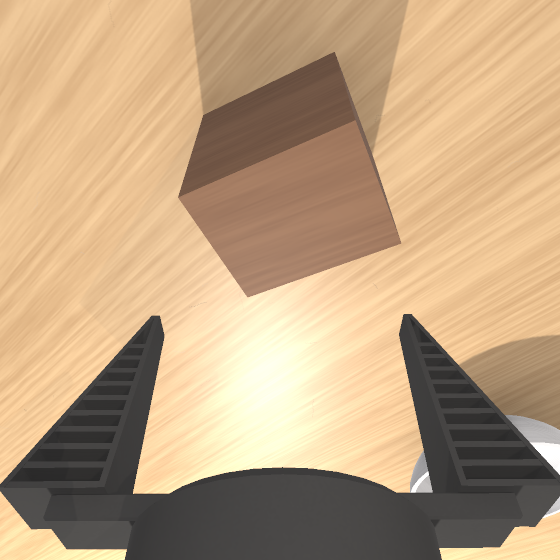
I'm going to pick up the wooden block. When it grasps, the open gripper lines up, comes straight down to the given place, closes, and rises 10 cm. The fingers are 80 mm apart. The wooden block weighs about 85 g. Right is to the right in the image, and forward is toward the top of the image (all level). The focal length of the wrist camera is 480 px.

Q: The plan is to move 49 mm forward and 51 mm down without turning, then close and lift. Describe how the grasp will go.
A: It's held firmly, and lifts cleanly.
